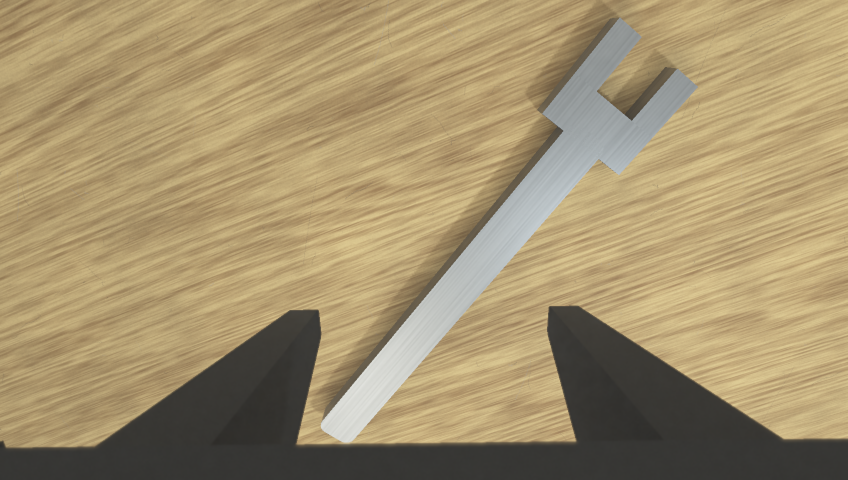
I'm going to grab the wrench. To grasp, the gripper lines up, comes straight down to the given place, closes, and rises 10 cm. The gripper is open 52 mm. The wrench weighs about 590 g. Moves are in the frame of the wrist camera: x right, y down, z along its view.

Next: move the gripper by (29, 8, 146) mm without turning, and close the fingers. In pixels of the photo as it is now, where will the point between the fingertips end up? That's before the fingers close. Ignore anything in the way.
(486, 291)

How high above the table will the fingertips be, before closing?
9 mm

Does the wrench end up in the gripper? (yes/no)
no

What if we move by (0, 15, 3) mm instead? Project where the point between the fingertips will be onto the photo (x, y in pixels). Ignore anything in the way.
(433, 381)

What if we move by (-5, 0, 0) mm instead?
(413, 320)

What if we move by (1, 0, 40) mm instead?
(435, 300)
